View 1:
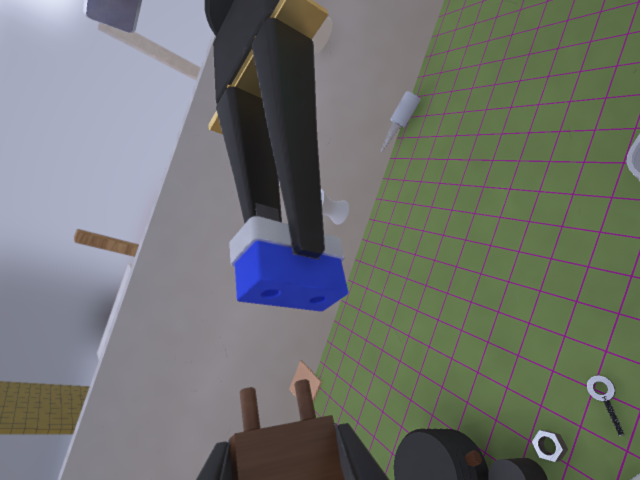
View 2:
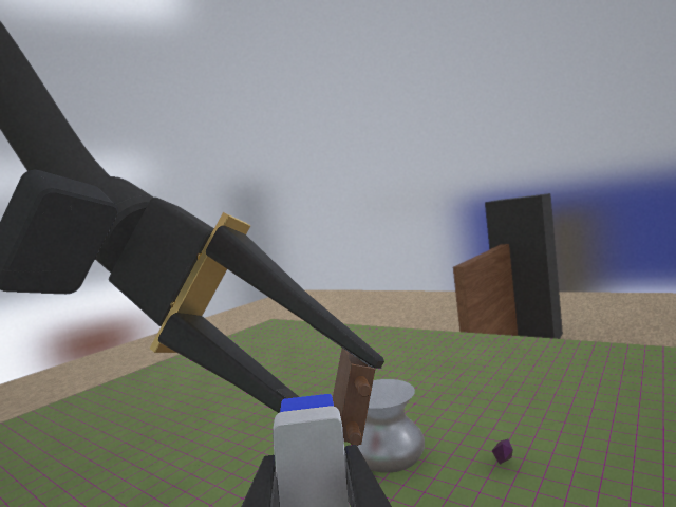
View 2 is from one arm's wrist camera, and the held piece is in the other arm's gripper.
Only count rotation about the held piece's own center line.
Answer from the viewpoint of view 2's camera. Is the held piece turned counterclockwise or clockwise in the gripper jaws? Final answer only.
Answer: Counterclockwise
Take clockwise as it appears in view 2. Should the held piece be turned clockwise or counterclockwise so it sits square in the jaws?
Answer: Clockwise
